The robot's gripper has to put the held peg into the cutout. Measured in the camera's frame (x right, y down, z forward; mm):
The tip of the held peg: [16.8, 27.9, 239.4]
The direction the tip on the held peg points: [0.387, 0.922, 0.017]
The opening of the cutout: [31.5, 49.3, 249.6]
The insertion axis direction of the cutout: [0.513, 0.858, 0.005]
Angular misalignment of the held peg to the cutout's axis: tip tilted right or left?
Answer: Left

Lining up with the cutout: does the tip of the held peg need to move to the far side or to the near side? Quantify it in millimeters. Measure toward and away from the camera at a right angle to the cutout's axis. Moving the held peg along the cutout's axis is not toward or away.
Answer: Far side, 10.1 mm

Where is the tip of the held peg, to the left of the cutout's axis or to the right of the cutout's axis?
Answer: Left

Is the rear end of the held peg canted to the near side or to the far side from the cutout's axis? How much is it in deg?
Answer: Near side, 1°
